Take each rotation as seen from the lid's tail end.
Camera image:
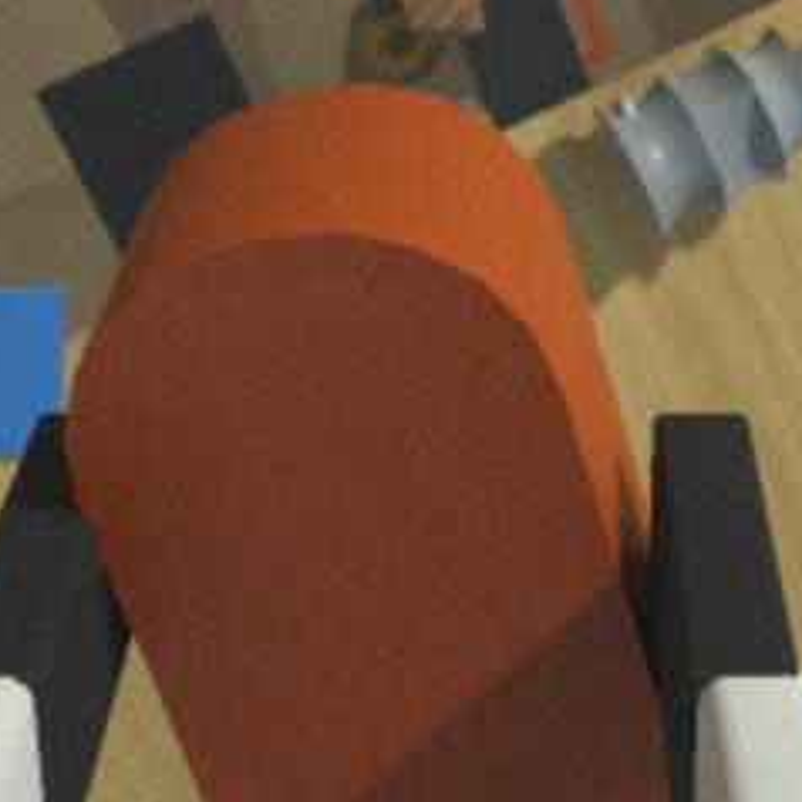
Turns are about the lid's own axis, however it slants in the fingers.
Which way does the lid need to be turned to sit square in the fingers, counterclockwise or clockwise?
Clockwise
